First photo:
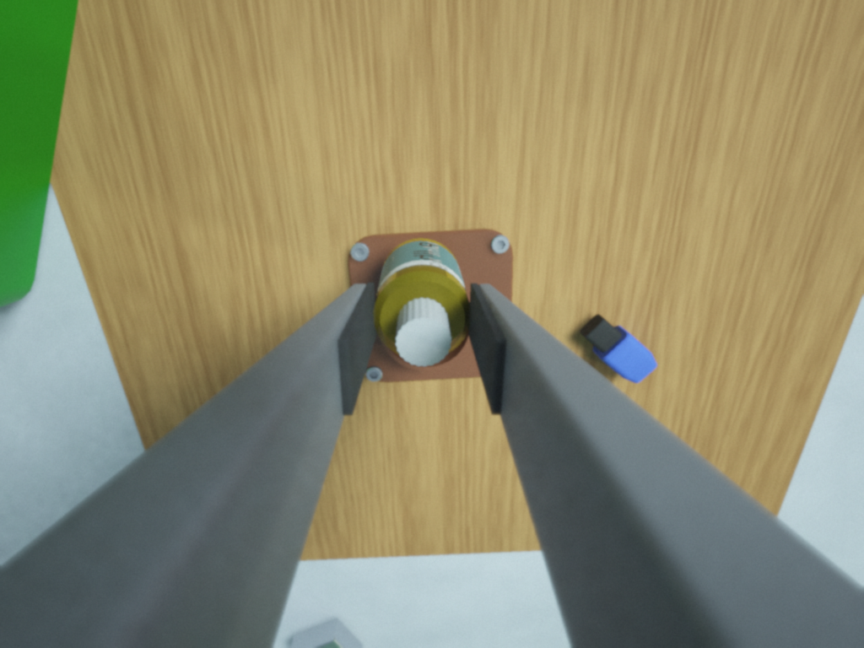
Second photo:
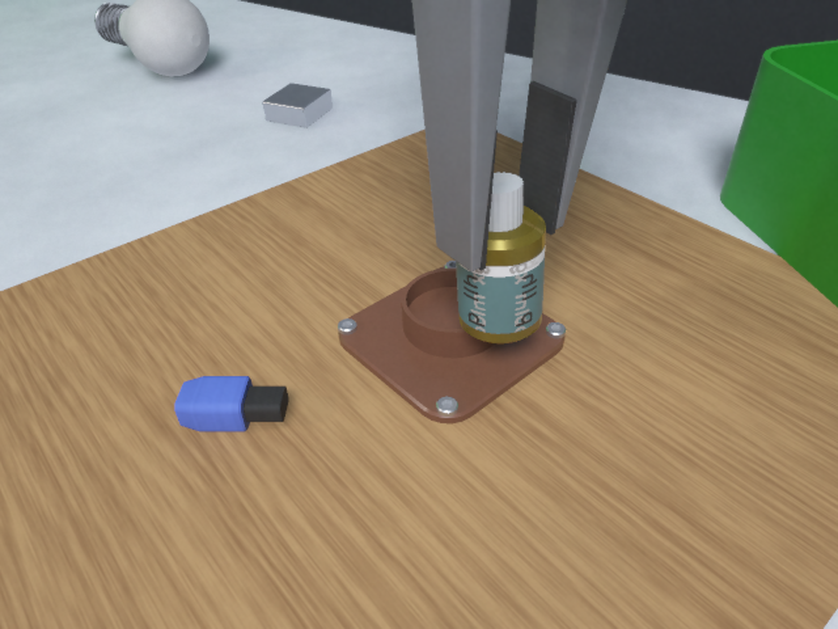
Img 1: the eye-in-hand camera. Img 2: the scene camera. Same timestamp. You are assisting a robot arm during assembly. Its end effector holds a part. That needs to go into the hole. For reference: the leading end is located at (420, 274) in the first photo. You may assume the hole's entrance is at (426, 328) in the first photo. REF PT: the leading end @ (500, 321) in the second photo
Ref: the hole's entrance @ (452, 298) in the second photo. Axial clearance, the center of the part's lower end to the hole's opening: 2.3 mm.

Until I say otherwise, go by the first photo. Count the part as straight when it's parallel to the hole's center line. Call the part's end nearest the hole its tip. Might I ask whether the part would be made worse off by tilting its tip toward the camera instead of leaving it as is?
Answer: Yes
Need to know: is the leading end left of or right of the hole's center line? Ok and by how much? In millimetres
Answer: left, 1.5 mm
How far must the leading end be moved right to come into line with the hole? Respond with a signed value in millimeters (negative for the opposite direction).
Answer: 1.5
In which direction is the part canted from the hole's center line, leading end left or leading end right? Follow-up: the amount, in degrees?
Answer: left, 0.6 degrees
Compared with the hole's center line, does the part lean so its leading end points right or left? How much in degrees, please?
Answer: left, 0.6 degrees
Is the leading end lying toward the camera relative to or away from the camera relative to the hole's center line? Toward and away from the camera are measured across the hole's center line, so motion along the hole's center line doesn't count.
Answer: toward
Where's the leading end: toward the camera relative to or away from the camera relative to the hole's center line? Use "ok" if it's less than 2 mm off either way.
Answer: toward
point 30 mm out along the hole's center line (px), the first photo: (427, 366)
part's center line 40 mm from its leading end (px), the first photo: (422, 325)
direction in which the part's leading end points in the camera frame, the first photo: [-0.04, -0.44, 0.90]
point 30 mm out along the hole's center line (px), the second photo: (454, 224)
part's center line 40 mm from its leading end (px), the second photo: (499, 211)
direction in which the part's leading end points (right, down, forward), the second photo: [0.08, 0.80, 0.60]
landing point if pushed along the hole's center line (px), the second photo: (499, 326)
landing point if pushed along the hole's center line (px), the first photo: (420, 273)
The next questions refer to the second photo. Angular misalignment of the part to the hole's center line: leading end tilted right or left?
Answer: right
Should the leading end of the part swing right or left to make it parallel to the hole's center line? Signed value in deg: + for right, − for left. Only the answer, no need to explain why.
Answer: -3.6
